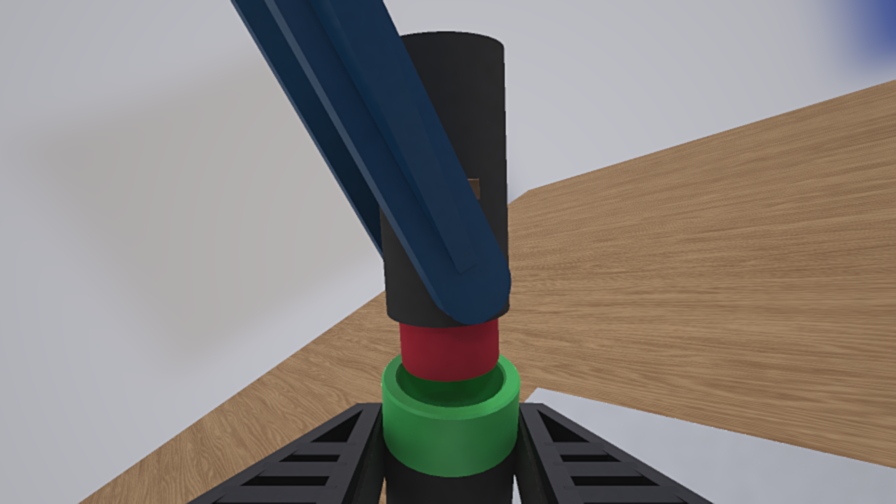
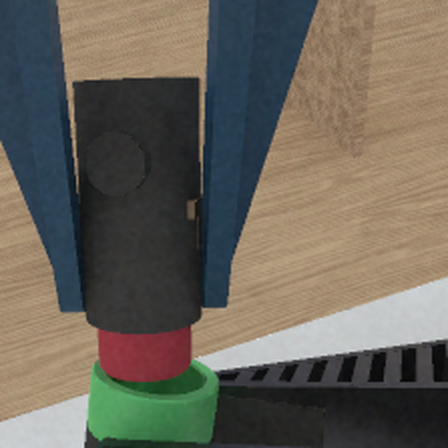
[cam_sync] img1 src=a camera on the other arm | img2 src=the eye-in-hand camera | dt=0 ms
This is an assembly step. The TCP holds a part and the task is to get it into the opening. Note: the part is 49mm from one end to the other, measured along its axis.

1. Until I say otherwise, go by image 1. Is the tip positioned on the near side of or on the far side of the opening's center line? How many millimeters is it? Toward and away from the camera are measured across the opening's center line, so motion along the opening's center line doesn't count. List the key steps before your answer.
Image 1: tip at x=450, y=360, opening at x=451, y=373
Image 2: tip at x=145, y=363, opening at x=155, y=372
Let g be the gap along the axis, d the offset away from image 1's camera, and s the offset to the right in image 1
s ≈ -0.1 mm
In image 1 it looks 2.1 mm out along the axis: 0.85 g + 0.53 d = 2.1
In image 2 it looks -2.0 mm across the axis (right is positive): -0.95 d + 0.32 s = -2.0
Solving: g = 1.2 mm, d = 2.1 mm
Answer: far side, 2.1 mm

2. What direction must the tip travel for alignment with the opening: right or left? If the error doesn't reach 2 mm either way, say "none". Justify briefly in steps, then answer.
Tip at x=450, y=360, opening at x=451, y=373
Gap along the axis ≈ 1.2 mm
Pushed straight in, it lands at x=450, y=366
Its miss has a component of 0.6 px left
Scale that way ≈ 5.98 px/mm
Offset = 0.6 / 5.98 = 0.1 mm
Answer: none

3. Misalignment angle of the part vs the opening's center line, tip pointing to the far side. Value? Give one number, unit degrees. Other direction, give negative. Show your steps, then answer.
Tip at x=450, y=360
30 mm back along its center line: x=442, y=180
If it were straight, that would be at x=453, y=181
The difference has a component of 3.1 px to the far side
At about 0.84 px/mm, that's 3.1 / 0.84 = 3.7 mm
Its back end leans asin(3.7 / 30) = 7° that way, so its tip points to the near side
Answer: -7
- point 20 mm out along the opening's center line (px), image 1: x=452, y=257
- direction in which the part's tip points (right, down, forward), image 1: [0.04, 0.99, 0.17]
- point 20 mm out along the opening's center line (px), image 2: x=168, y=264
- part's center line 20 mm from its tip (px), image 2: x=141, y=254
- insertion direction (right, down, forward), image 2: [-0.10, 0.96, 0.24]
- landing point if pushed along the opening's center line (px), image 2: x=144, y=370

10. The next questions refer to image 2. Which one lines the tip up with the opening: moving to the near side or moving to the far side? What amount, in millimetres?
near side, 0.6 mm

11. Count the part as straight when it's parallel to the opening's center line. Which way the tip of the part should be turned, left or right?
It should be turned to the left.

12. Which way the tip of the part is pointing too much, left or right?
It points too much to the right.
